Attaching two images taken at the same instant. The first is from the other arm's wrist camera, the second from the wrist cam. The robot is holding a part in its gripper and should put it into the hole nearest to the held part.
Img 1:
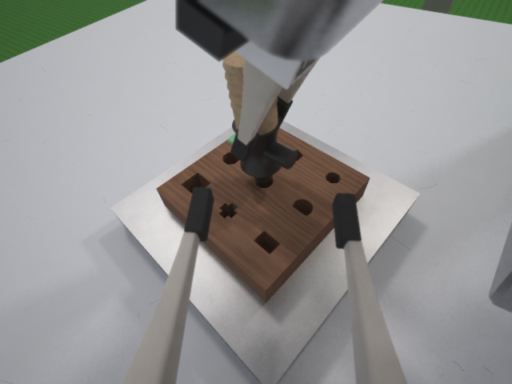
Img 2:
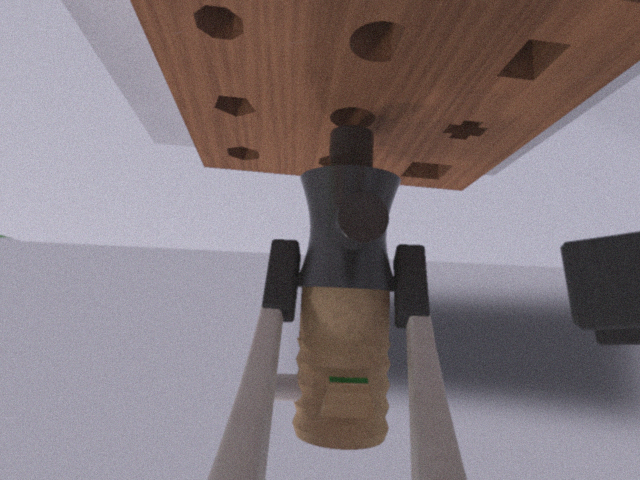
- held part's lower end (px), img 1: [263, 176]
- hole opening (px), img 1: [264, 180]
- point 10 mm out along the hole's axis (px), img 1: [263, 169]
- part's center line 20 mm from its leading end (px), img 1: [260, 150]
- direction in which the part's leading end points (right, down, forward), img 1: [0.11, 0.65, 0.75]
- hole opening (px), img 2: [352, 118]
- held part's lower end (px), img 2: [351, 133]
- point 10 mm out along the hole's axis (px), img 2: [350, 156]
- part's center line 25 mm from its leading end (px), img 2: [347, 234]
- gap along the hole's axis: 3.9 mm
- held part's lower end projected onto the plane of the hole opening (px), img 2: [352, 118]
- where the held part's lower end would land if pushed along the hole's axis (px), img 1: [263, 180]
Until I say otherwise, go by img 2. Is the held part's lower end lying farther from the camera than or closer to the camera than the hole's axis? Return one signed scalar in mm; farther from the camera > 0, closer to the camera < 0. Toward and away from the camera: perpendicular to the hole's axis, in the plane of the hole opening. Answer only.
0.1
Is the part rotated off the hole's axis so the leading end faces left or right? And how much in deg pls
0°
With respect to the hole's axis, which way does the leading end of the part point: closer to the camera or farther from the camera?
closer
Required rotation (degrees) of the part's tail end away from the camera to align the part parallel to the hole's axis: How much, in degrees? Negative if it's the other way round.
-4
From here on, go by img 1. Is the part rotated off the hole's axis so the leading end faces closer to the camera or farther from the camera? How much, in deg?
2° closer
